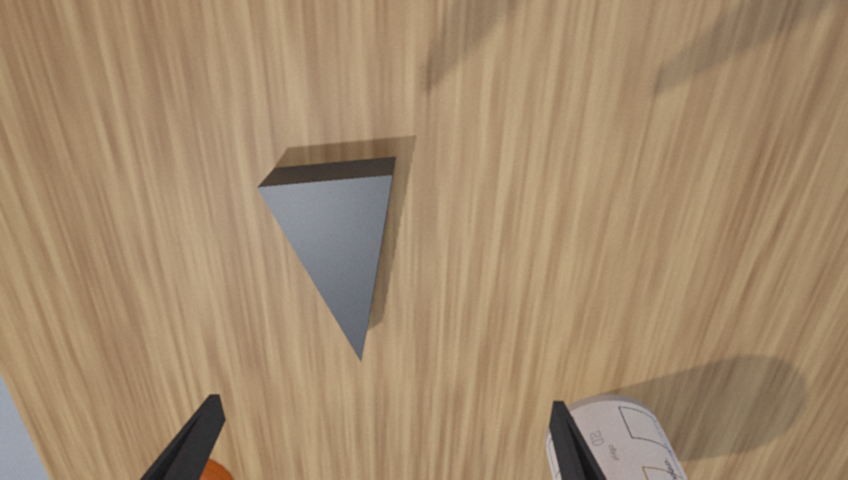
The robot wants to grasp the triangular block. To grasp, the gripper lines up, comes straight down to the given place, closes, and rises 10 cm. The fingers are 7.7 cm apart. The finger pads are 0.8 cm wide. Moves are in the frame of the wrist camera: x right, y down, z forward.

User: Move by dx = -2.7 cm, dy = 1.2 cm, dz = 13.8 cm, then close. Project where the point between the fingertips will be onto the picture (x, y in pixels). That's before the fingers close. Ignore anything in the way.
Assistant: (353, 341)

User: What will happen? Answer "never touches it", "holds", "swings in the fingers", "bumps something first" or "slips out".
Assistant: holds

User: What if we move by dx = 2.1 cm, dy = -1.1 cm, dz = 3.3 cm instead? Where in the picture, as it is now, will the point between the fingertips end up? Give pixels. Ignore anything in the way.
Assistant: (463, 336)

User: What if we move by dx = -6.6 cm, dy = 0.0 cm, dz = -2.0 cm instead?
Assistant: (43, 444)

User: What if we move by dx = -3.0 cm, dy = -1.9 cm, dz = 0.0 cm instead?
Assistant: (256, 327)

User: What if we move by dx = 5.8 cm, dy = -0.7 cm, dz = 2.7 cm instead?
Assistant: (596, 355)
